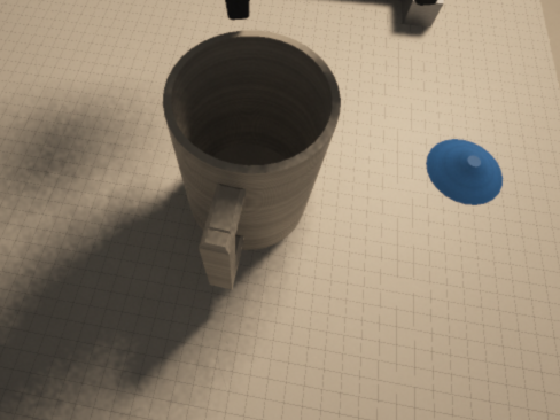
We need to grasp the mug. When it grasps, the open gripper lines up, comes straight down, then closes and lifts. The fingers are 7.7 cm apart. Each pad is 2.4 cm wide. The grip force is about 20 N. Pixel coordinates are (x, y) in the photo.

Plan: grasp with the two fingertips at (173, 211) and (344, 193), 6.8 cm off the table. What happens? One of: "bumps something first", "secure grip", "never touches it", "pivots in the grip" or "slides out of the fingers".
secure grip
